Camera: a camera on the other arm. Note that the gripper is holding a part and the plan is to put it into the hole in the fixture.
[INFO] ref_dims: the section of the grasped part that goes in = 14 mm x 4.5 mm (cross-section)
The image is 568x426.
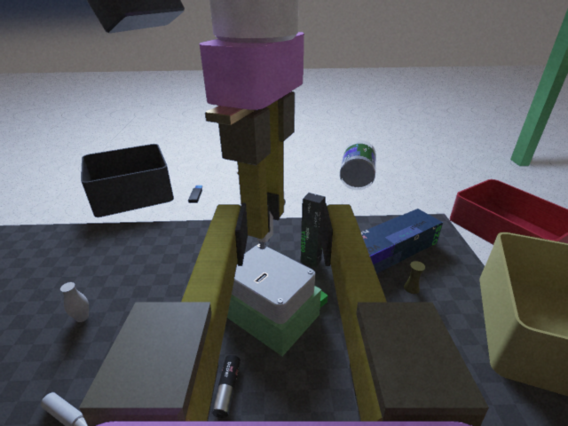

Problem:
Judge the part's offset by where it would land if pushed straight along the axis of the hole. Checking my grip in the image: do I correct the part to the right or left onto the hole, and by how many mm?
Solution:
Left, 5.0 mm
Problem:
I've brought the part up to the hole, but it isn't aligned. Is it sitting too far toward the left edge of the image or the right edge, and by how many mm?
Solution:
The right edge, 5.0 mm
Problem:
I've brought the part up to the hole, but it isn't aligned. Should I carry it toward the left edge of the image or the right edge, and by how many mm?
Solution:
The left edge, 5.0 mm
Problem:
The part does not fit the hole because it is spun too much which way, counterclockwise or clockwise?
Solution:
counterclockwise
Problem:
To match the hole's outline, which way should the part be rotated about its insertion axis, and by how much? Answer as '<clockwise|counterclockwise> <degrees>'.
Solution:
clockwise 14
